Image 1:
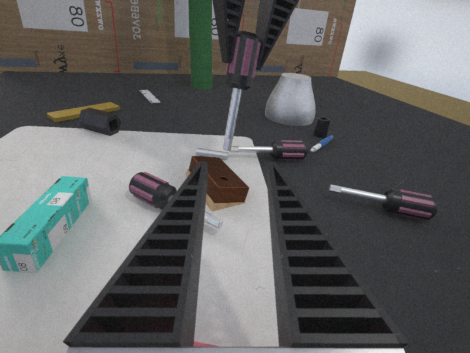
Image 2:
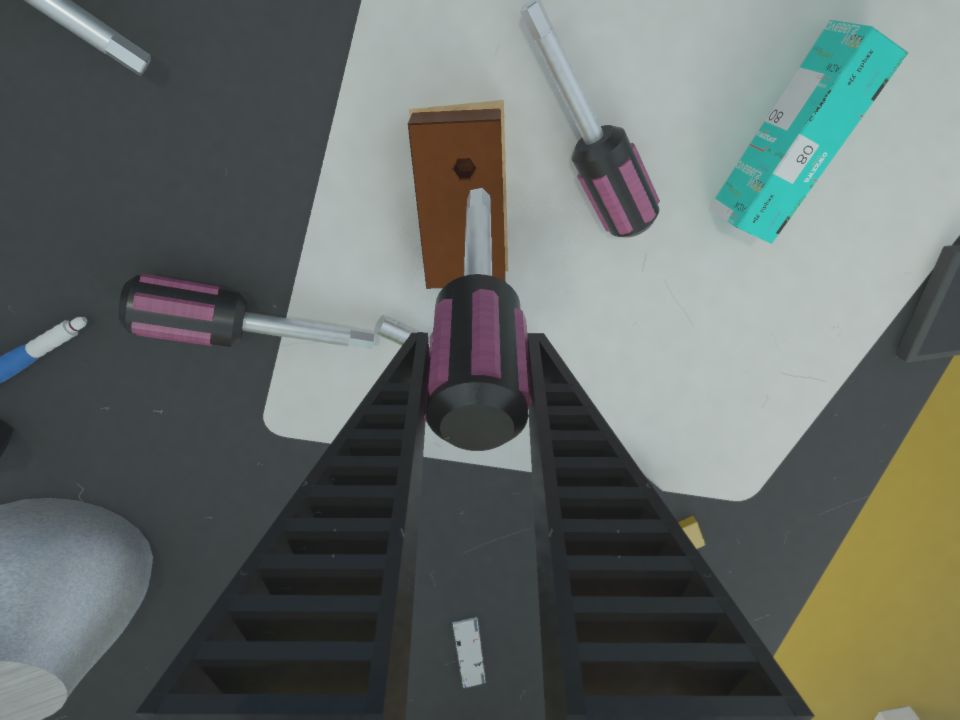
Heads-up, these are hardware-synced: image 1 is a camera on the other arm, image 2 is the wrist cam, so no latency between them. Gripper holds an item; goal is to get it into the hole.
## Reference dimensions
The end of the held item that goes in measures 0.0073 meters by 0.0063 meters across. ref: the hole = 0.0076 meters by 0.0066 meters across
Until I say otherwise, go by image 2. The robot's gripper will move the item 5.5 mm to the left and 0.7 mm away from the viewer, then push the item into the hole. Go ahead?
Not yet. Tilt the item's back end 2 degrees to the left and 10 degrees toward the viewer, pivoting on its tip. Twist it 9 degrees clockwise, as seen from its back end. Then make that move, and guide it straight in.
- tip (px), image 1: (226, 149)
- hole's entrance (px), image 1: (224, 178)
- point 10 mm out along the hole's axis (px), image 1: (227, 168)
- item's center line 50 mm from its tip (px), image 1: (237, 88)
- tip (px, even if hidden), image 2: (478, 197)
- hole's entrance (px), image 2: (464, 169)
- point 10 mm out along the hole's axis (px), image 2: (463, 179)
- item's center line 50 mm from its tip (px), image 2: (477, 301)
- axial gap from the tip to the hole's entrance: 27.1 mm
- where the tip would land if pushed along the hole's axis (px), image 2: (480, 169)
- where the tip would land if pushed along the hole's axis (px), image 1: (218, 178)
